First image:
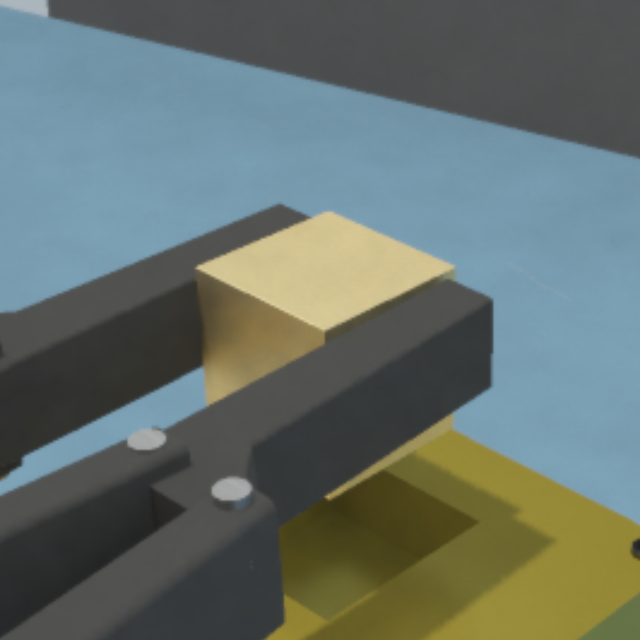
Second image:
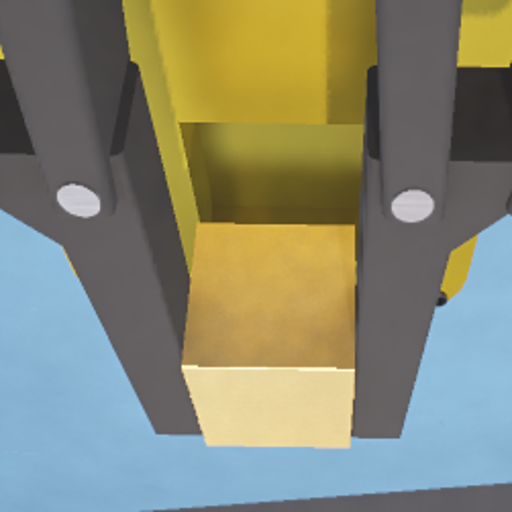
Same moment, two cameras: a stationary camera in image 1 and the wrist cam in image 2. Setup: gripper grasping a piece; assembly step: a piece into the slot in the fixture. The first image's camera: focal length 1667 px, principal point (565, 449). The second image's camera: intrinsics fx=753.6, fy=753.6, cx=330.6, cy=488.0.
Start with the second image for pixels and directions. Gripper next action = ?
It's lined up and straight, so slide it straight in.
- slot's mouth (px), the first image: (329, 524)
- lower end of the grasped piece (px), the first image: (331, 430)
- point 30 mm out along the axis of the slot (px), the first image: (324, 360)
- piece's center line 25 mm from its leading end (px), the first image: (327, 285)
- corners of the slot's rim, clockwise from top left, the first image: (175, 527), (331, 441), (480, 521), (327, 620)
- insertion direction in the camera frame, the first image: [-0.05, 0.83, 0.55]
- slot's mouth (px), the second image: (283, 198)
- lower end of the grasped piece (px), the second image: (280, 275)
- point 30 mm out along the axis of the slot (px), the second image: (277, 331)
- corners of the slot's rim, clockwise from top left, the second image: (178, 121), (379, 125), (368, 260), (207, 258)
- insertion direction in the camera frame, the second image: [0.01, -0.92, 0.40]
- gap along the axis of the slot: 17.2 mm
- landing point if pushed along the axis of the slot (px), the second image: (284, 203)
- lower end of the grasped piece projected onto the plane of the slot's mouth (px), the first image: (334, 521)
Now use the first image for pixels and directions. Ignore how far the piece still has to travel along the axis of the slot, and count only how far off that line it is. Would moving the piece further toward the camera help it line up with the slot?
Yes
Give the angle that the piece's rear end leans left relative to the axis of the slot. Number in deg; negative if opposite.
0
